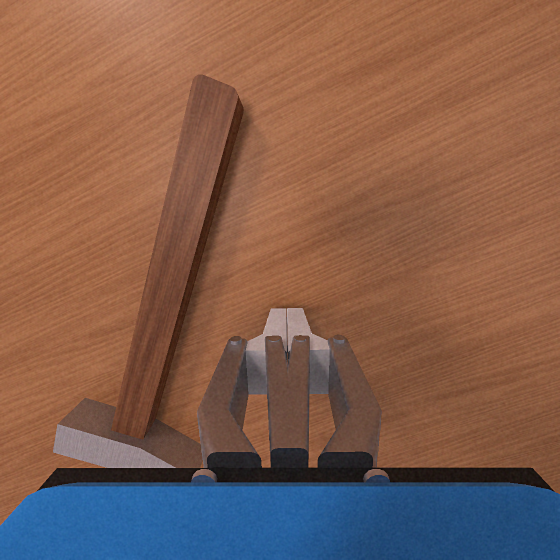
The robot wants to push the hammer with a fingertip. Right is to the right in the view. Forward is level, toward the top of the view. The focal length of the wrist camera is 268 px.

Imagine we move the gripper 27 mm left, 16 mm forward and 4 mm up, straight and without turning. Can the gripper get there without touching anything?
Yes.
